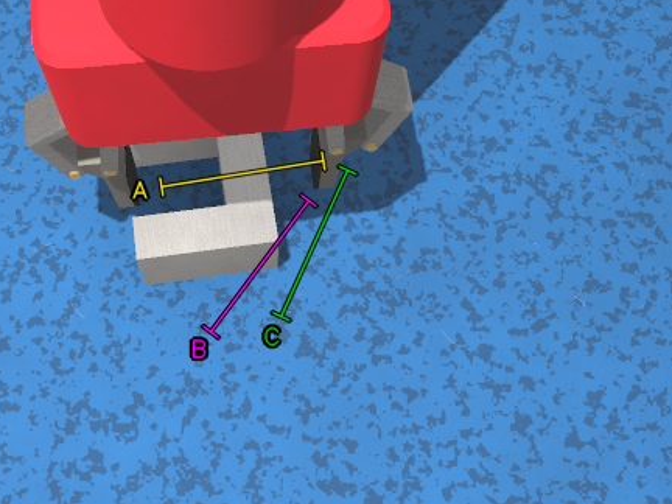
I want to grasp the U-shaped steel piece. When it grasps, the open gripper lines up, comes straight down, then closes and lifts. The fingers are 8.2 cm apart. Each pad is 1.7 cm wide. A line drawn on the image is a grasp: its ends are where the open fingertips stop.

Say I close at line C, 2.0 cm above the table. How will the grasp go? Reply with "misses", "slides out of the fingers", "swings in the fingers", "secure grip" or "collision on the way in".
misses
